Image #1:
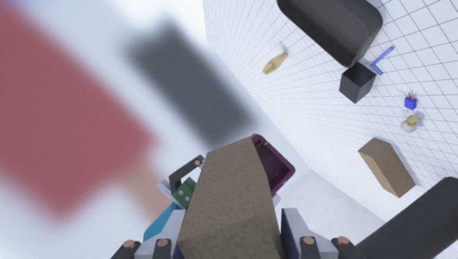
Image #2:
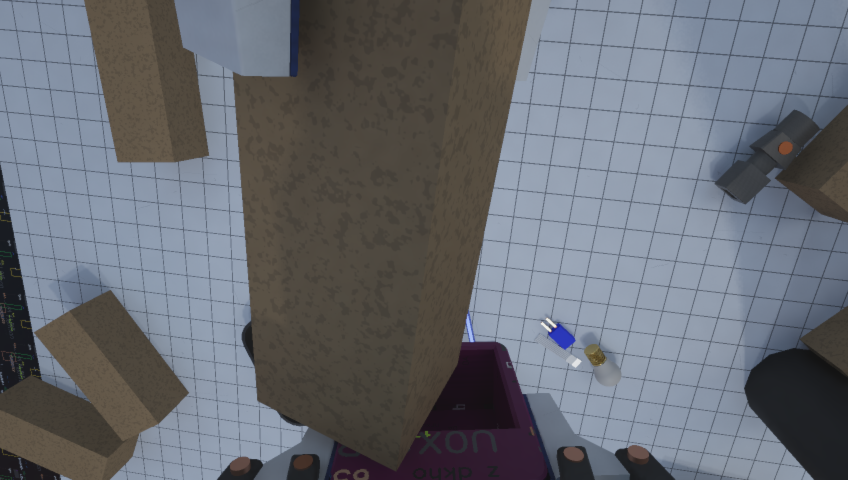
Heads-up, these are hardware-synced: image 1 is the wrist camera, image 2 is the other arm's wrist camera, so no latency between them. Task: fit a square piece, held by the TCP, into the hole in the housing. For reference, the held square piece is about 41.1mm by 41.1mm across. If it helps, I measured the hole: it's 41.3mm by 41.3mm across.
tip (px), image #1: (237, 164)
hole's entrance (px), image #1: (259, 170)
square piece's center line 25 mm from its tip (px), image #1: (237, 177)
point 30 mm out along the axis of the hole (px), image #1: (263, 178)
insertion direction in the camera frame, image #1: [0.02, -0.02, 1.00]
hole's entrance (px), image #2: (436, 382)
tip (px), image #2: (365, 381)
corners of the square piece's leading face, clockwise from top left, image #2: (257, 401), (344, 318), (457, 364), (396, 471)
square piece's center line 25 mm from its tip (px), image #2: (371, 310)
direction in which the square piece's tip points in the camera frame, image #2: [-0.12, 0.88, 0.47]
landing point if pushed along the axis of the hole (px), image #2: (367, 403)
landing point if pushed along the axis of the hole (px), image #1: (237, 163)
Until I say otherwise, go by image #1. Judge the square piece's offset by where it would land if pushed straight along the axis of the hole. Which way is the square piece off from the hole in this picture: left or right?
left
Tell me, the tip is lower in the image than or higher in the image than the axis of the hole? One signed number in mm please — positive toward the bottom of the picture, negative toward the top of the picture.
-7
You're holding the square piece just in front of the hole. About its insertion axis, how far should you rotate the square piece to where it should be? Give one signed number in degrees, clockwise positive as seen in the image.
-24°
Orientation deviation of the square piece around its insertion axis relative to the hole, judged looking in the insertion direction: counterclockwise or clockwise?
clockwise
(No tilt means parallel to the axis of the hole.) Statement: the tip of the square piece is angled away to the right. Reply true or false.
true
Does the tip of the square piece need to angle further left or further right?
Further left
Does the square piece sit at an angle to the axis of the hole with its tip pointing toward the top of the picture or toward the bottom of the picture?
up
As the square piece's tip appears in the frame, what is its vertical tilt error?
Tip tilted up
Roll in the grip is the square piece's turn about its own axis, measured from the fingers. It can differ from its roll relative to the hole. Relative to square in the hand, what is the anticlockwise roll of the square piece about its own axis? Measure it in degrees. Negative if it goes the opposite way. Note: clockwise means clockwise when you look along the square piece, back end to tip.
22
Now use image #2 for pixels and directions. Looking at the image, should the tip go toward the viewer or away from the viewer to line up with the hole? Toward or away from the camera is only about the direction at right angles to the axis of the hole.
away
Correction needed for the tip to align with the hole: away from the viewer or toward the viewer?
away
